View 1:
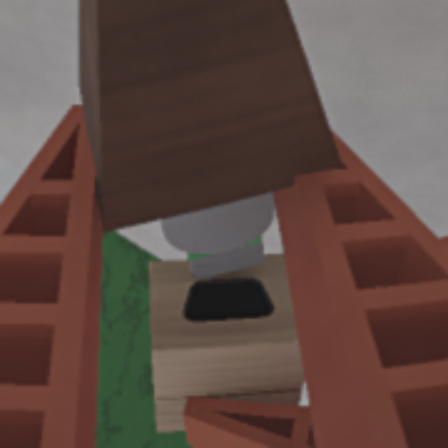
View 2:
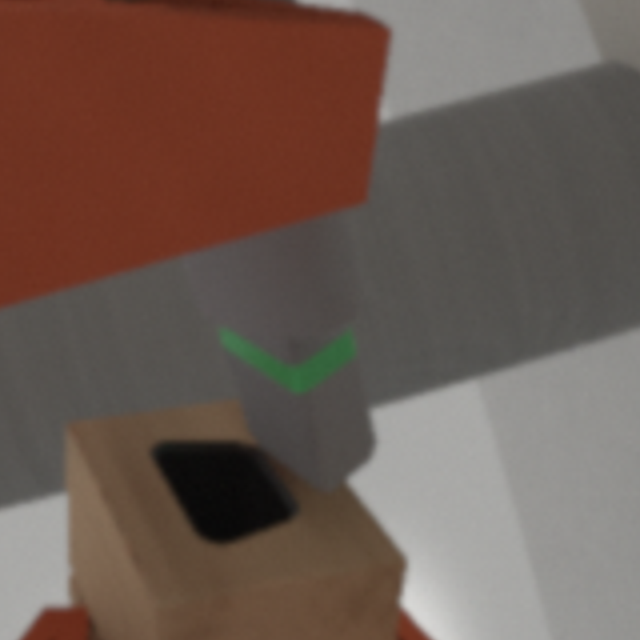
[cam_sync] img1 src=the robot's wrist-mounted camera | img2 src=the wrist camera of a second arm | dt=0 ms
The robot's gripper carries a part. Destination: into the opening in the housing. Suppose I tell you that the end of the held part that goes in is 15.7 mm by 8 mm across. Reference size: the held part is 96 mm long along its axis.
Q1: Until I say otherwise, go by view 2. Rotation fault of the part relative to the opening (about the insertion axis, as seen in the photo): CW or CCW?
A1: CCW

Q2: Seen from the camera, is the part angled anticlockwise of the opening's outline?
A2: Yes

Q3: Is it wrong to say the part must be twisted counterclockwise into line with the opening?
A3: Yes

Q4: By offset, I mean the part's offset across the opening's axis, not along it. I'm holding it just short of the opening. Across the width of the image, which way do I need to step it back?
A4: To the left.

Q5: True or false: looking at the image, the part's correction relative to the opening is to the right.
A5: False

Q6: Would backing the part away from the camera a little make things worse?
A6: Yes

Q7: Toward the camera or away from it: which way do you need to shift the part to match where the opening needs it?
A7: Toward

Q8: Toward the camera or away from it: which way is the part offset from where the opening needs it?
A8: Away

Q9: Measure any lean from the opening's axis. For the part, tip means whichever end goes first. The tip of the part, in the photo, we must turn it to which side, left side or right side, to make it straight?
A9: left

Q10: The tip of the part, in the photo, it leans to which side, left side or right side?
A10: right

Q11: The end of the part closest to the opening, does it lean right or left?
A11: It leans right.
